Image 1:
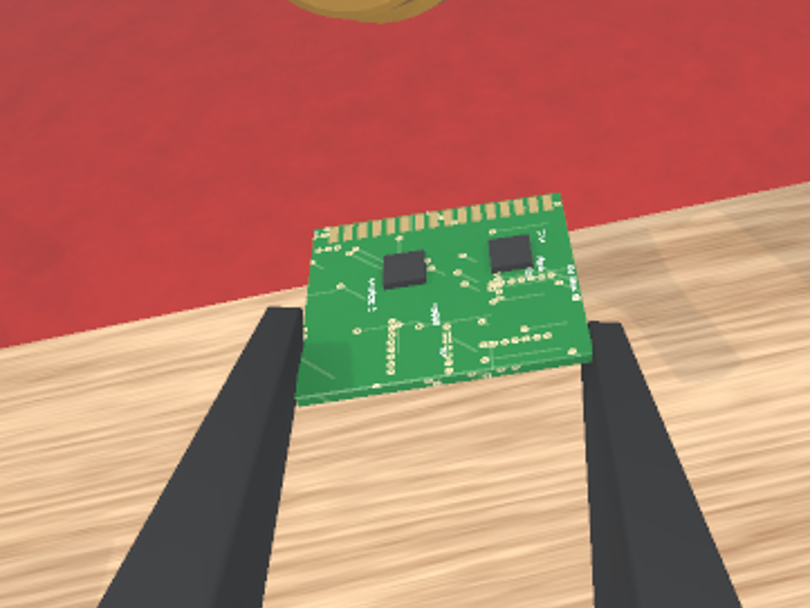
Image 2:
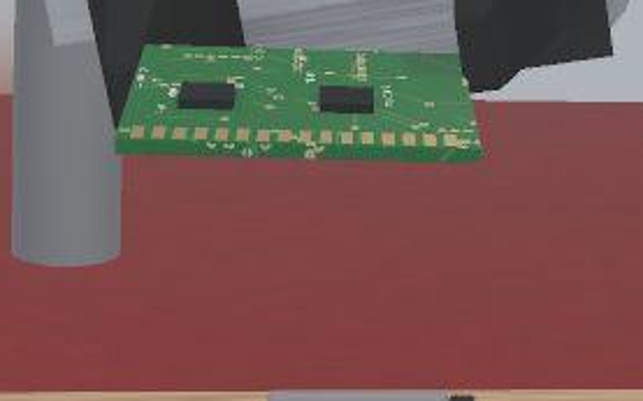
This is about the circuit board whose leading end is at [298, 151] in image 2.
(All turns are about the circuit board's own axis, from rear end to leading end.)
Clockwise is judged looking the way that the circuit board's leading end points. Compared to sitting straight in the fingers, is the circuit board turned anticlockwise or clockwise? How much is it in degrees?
11° anticlockwise
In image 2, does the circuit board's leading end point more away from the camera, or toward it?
toward
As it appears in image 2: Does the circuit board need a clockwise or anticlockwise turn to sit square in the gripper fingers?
anticlockwise
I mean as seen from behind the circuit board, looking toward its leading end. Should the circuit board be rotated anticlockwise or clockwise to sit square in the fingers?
clockwise
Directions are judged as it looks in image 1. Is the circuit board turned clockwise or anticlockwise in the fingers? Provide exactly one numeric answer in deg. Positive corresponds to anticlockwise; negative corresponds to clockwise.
11
